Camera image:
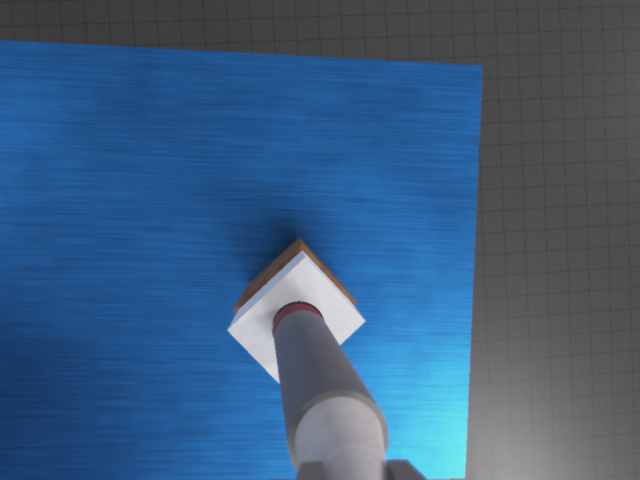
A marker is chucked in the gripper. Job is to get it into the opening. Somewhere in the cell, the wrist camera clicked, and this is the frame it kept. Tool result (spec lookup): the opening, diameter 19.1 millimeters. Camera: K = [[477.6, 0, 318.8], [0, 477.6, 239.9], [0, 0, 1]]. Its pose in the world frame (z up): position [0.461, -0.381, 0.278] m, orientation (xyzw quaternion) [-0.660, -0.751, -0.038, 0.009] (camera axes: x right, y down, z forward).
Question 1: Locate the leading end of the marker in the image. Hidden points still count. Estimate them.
[298, 329]
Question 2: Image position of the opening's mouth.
[298, 327]
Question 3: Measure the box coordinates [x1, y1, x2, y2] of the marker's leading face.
[275, 306, 321, 351]
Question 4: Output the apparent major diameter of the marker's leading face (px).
46
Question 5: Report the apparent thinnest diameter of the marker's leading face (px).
45
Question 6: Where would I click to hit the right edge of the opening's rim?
[325, 327]
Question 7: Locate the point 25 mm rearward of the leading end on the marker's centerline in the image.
[305, 348]
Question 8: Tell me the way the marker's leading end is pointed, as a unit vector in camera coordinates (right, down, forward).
[-0.13, -0.05, 0.99]
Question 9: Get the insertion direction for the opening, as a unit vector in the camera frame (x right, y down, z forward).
[-0.06, -0.04, 1.00]
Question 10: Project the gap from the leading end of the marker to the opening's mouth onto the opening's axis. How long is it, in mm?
Hard to tell from nearly end-on: probably 0 to 15 mm. A look from the side would settle it.
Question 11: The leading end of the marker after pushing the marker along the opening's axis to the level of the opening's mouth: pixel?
[298, 327]
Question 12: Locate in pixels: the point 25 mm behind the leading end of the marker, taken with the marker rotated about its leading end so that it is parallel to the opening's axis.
[300, 348]
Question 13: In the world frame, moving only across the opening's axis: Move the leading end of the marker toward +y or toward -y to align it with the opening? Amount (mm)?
0.0 mm
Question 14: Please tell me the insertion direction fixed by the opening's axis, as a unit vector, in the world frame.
[0.00, 0.00, -1.00]
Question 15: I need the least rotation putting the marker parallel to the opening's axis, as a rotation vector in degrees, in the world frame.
[4, 0, 0]
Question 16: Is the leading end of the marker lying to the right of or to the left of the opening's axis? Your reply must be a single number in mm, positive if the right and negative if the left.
0.0
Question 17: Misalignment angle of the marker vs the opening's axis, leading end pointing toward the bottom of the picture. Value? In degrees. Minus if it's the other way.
0
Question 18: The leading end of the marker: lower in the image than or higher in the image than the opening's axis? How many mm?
0.0 mm
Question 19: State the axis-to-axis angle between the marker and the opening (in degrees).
4
